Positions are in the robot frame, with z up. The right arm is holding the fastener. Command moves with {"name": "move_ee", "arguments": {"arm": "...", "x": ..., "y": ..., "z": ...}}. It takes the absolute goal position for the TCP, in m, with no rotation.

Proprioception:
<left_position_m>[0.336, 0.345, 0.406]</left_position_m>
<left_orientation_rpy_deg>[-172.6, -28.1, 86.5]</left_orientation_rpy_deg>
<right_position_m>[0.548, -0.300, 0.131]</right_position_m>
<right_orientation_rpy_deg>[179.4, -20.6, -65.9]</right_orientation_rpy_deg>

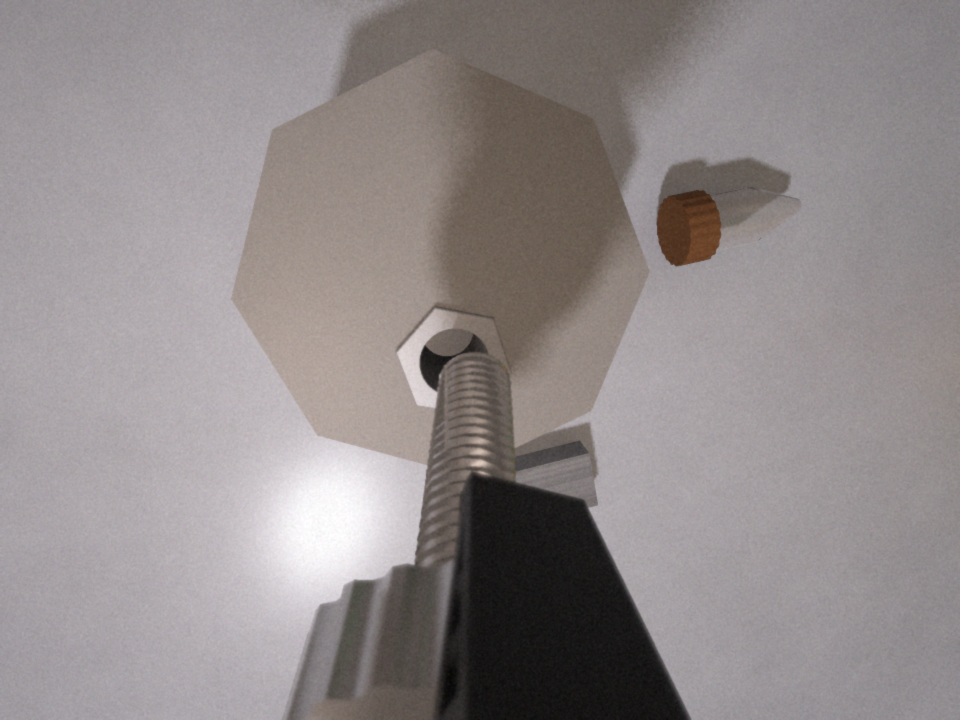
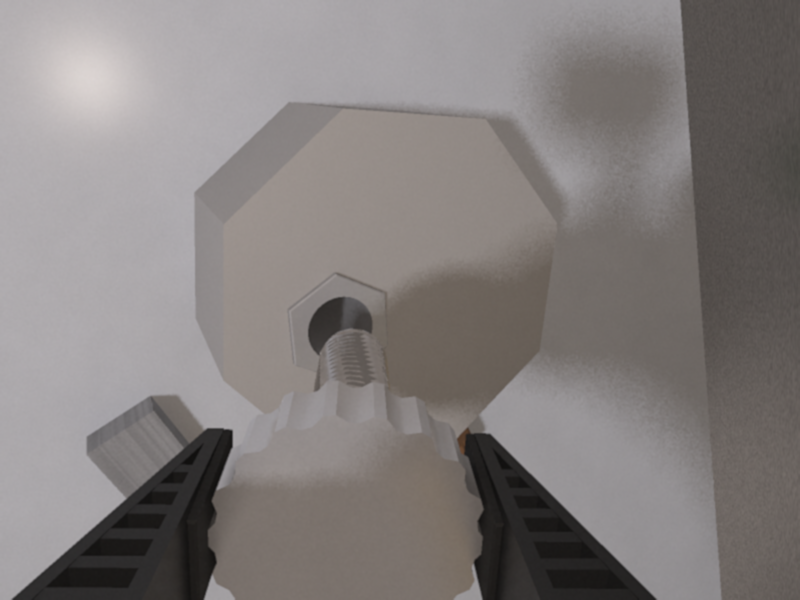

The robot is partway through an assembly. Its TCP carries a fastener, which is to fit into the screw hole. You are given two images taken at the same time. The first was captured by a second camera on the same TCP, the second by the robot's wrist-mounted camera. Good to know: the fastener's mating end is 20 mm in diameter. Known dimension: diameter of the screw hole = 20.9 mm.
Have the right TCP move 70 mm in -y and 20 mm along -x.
{"name": "move_ee", "arguments": {"arm": "right", "x": 0.528, "y": -0.370, "z": 0.131}}
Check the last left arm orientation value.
[-172.6, -28.1, 86.5]
